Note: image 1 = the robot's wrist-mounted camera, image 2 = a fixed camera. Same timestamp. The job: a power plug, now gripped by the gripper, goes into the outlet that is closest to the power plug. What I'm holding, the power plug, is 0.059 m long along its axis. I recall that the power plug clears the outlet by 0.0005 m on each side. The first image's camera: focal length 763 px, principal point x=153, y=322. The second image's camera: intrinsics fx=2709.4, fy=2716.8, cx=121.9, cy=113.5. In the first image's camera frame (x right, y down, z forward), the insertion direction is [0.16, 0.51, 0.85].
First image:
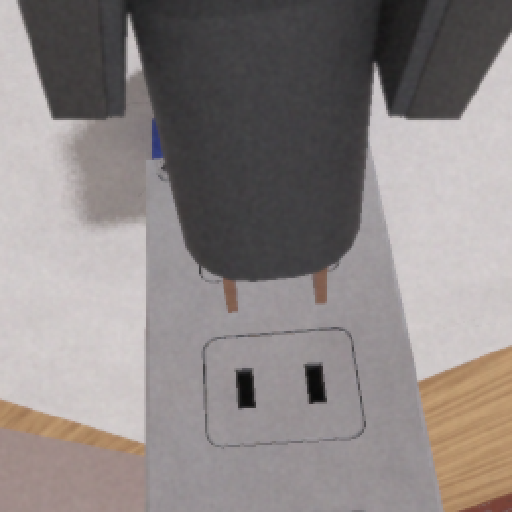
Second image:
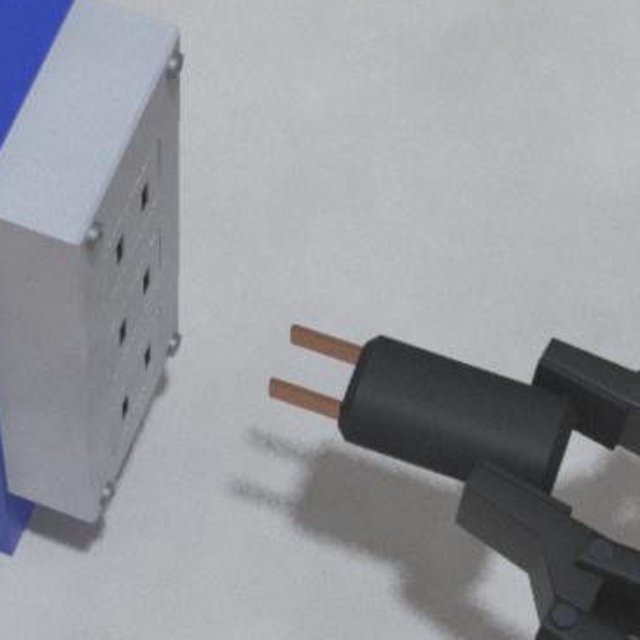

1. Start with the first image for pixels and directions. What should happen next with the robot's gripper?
It's lined up and straight, so push it straight in.
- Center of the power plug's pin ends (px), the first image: x=275, y=291
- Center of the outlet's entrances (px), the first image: x=280, y=385
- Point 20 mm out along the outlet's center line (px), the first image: x=277, y=331
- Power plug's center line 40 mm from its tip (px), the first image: x=259, y=89
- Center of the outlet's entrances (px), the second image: x=134, y=306
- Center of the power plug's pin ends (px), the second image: x=280, y=359
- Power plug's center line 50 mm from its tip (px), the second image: x=519, y=440
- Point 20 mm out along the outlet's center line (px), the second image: x=226, y=339
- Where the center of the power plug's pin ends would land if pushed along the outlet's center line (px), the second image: x=134, y=307
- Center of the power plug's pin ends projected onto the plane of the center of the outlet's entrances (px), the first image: x=280, y=384
